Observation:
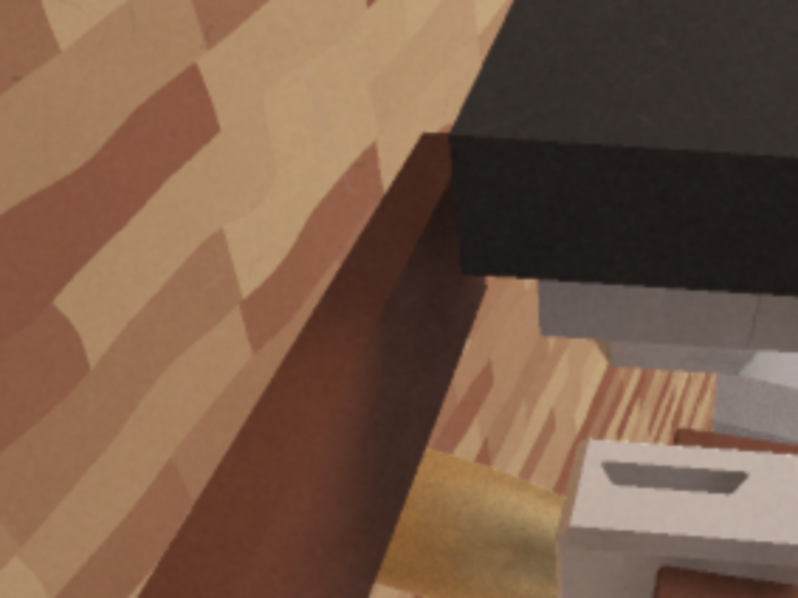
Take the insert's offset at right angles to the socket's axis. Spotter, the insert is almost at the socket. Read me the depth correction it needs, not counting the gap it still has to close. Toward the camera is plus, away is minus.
-5.4 mm
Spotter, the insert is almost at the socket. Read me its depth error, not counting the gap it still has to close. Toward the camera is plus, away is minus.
+5.4 mm
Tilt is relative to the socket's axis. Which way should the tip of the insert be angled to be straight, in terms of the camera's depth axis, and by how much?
Toward the camera, 2°
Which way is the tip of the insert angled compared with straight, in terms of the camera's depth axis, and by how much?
Away from the camera, 2°
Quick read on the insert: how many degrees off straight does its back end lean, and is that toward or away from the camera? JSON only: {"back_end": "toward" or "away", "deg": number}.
{"back_end": "toward", "deg": 2}
